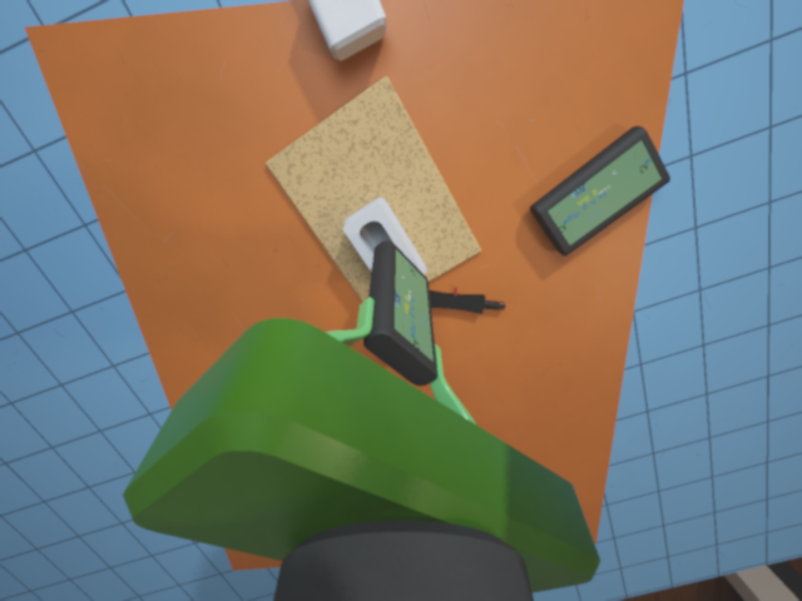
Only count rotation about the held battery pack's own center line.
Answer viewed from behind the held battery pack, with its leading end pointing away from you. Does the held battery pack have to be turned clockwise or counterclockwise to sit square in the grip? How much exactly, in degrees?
counterclockwise, 6°
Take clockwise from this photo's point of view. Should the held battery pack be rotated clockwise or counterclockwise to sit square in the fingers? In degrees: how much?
counterclockwise, 6°
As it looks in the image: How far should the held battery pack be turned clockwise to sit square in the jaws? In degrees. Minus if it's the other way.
-6
